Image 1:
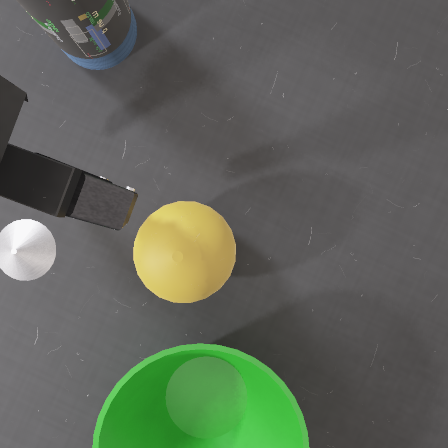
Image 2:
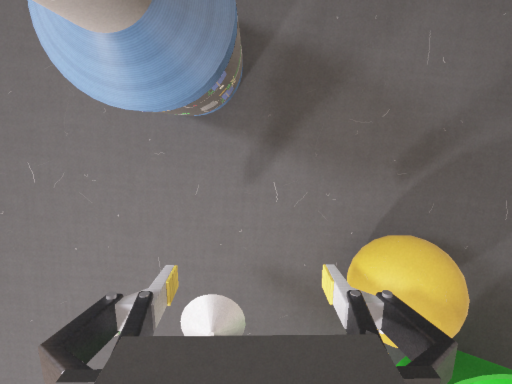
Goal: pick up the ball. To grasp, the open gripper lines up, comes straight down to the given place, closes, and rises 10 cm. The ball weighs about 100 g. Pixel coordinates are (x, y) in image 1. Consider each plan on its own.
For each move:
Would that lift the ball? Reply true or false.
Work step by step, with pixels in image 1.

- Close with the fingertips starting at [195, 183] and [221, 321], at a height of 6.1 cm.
Way in: clear.
The fingers overlap it by 0.6 cm from their tips.
They meet a corner or a slope.
That's too steep for friction to hold.
Answer: false

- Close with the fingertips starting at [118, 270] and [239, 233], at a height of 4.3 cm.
Way in: clear.
The fingers overlap it by 2.6 cm from their tips.
Width at the pads: 6.6 cm
Once gripped, the pads press on it about 10° from head-on.
Weight: about 100 g
Center of mass: [185, 251], 0.1 cm horizontally from the middle of where it's gripped
The pads can hold that.
Answer: true
